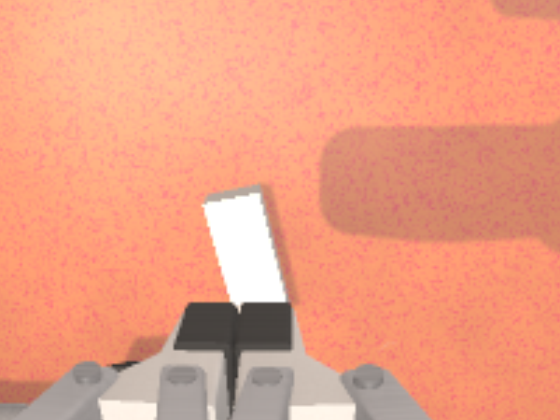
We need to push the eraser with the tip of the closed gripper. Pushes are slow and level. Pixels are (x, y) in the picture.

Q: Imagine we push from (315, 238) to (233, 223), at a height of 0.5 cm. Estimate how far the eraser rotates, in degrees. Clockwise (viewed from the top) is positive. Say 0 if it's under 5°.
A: -40
